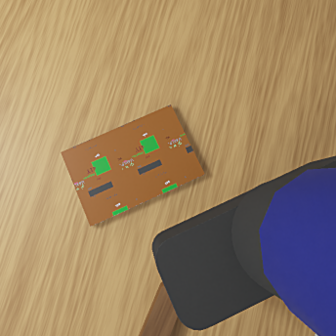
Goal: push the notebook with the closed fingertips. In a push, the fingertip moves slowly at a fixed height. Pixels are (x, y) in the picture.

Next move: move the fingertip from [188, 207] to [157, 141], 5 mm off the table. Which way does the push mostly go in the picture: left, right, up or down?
up

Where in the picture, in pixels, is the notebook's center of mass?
[132, 163]

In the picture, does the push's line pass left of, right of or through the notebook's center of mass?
Right of it

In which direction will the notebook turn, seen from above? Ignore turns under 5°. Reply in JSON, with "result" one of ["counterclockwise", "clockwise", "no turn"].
{"result": "counterclockwise"}
